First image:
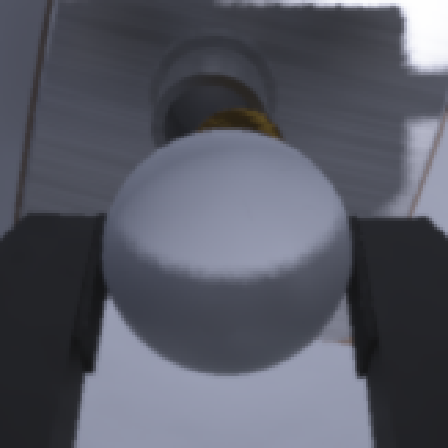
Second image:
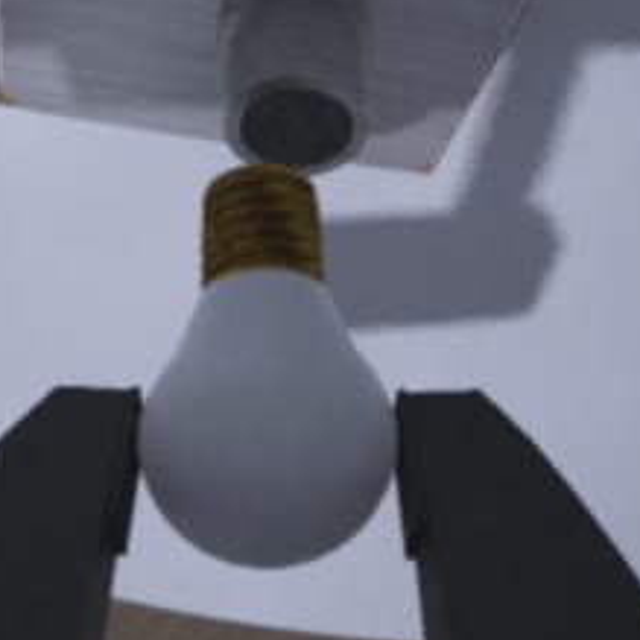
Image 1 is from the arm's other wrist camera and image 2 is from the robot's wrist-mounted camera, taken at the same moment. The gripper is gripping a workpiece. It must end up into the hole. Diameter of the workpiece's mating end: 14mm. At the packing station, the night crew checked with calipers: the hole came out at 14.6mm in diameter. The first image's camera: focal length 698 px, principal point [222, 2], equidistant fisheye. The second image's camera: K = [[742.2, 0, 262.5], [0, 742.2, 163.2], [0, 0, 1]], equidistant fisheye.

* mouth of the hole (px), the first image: [210, 129]
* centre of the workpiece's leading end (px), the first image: [238, 152]
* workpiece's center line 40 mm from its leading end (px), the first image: [220, 306]
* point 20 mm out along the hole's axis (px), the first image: [204, 187]
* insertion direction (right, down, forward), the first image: [0.02, -0.20, 0.98]
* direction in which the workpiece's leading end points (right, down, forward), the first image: [0.06, -0.14, 0.99]
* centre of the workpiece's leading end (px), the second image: [260, 196]
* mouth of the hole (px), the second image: [296, 130]
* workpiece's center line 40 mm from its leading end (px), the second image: [270, 544]
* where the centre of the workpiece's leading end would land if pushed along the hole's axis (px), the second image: [261, 133]
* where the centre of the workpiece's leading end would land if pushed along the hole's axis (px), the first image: [238, 126]

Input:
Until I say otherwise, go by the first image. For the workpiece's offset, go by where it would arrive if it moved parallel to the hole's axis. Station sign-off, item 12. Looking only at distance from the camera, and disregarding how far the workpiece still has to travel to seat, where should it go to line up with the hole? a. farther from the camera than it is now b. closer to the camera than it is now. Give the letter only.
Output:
a

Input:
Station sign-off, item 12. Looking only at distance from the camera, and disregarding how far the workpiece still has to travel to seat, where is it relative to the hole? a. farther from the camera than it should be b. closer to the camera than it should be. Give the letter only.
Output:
b

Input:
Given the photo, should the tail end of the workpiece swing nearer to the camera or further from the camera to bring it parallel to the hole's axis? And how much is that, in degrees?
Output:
further, 3.3°

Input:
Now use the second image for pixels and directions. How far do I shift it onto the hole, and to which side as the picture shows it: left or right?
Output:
4 mm to the right

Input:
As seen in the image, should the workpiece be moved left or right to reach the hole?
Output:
Right
